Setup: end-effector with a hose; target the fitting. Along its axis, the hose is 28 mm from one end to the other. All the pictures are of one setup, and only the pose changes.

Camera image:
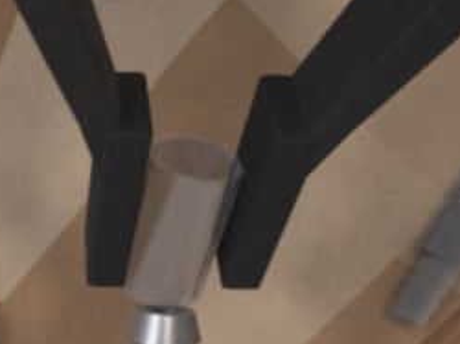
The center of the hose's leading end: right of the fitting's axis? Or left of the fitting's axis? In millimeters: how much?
1.8 mm left

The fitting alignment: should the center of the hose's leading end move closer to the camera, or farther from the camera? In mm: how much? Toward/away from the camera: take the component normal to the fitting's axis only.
7.3 mm closer

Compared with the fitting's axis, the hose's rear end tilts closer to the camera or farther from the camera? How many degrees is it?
25 degrees closer

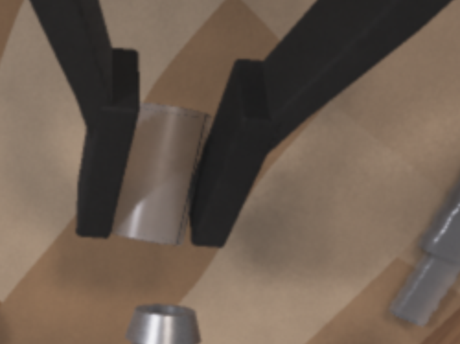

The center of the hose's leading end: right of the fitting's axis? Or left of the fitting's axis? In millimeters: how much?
5.8 mm left

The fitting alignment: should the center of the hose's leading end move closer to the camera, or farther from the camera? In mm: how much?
26.0 mm closer

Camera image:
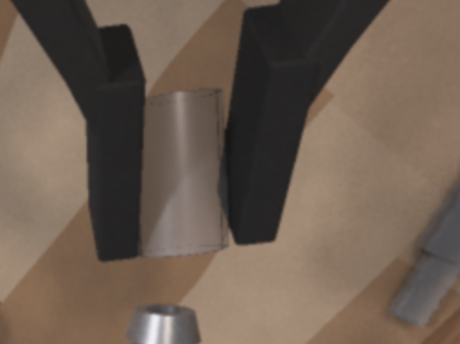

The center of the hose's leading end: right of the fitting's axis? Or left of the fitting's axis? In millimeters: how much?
2.2 mm right

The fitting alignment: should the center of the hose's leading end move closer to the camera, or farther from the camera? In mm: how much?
1.0 mm farther

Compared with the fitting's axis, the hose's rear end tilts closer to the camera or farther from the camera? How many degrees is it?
1 degree farther

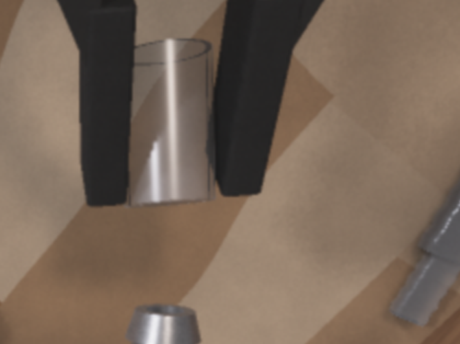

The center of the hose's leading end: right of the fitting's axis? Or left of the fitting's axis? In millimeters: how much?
0.9 mm left

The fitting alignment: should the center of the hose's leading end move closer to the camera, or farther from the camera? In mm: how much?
4.3 mm closer

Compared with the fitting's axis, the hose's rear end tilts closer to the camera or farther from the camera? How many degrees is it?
6 degrees farther

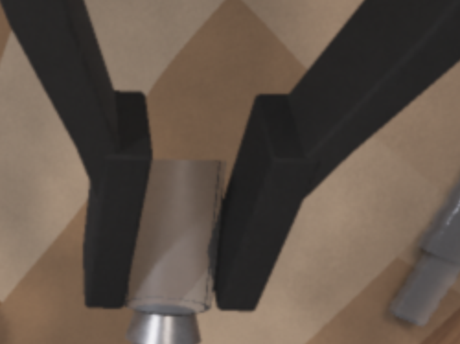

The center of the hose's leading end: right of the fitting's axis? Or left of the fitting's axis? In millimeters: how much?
0.0 mm

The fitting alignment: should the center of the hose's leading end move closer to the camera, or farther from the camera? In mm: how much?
0.0 mm

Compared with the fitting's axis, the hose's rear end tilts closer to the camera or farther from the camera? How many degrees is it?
0 degrees

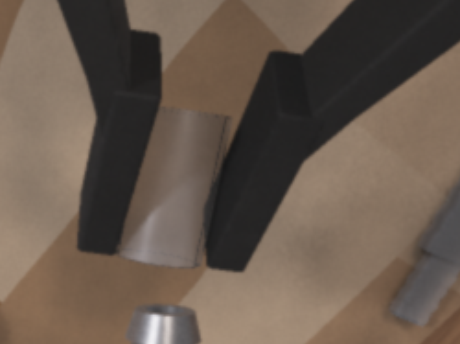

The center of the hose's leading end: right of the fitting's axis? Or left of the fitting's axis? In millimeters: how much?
2.6 mm left

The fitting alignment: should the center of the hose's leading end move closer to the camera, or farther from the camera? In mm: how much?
3.6 mm closer

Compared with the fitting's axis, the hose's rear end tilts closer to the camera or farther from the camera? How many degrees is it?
1 degree closer

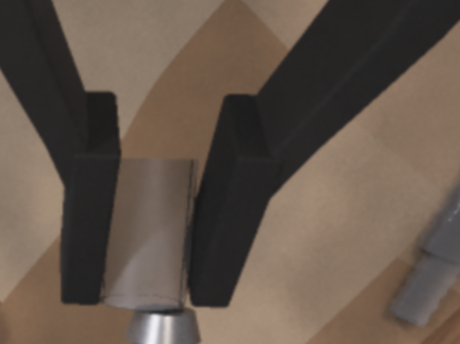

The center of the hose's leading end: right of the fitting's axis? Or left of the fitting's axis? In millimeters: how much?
5.0 mm left

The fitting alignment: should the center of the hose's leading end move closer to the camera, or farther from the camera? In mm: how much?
1.8 mm closer

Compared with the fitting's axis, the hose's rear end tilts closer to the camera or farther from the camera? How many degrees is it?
0 degrees

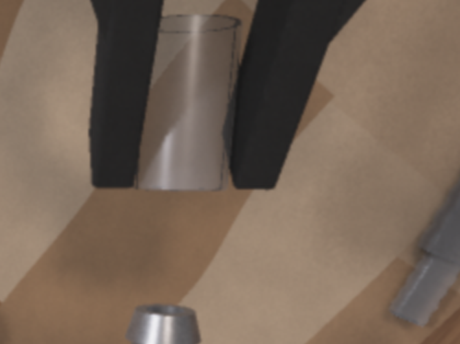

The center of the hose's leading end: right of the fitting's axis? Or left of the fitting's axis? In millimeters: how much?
0.6 mm right

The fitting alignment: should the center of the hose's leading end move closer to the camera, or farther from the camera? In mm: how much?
2.1 mm farther
